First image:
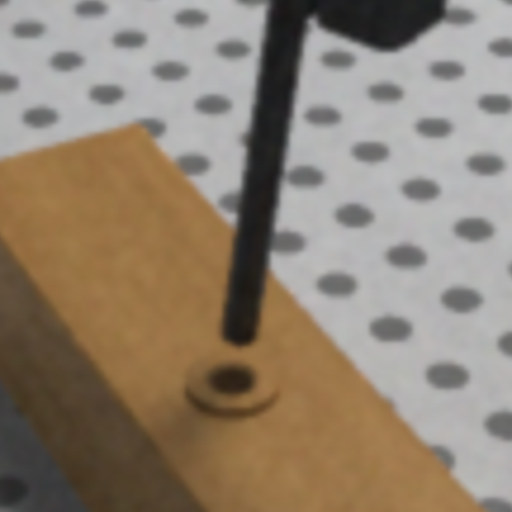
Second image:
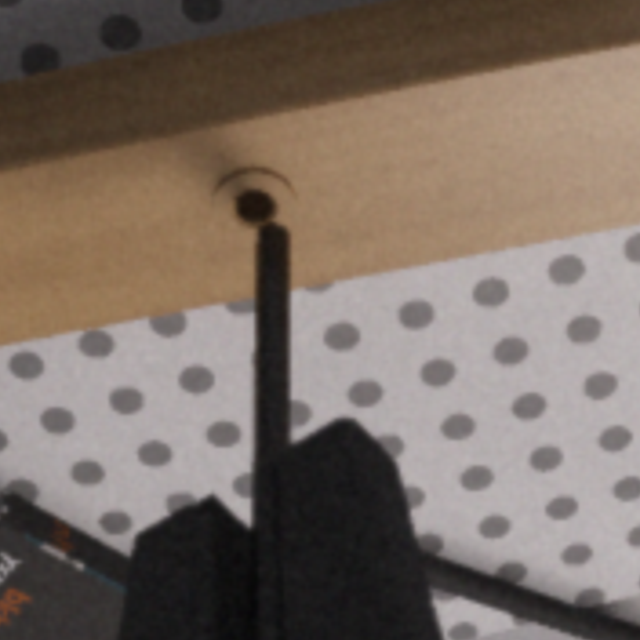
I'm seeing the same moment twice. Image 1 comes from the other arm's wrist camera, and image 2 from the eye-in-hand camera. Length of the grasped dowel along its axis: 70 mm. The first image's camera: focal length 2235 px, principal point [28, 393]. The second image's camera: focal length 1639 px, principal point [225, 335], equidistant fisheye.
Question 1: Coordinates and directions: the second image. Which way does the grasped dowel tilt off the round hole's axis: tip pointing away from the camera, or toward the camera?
toward
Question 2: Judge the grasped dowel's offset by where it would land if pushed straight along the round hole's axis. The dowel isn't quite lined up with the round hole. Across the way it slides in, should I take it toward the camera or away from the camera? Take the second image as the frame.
toward
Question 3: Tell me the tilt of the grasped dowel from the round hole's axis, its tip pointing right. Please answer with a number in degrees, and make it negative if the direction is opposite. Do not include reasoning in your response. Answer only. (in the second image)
2
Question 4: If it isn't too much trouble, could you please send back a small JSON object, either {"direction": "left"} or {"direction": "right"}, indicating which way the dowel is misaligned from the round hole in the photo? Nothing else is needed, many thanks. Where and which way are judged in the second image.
{"direction": "right"}
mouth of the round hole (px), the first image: [232, 378]
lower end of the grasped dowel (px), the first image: [238, 338]
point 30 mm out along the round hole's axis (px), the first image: [238, 147]
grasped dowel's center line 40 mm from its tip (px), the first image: [286, 18]
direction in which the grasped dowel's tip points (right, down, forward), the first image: [-0.06, 0.77, 0.64]
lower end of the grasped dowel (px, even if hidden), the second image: [272, 232]
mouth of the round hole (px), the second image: [254, 209]
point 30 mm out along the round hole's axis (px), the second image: [258, 358]
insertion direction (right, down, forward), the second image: [0.00, -0.60, 0.80]
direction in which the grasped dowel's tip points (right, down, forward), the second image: [0.02, -0.67, 0.74]
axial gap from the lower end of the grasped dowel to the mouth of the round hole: 3.7 mm
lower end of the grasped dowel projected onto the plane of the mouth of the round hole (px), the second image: [272, 216]
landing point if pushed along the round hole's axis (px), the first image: [237, 364]
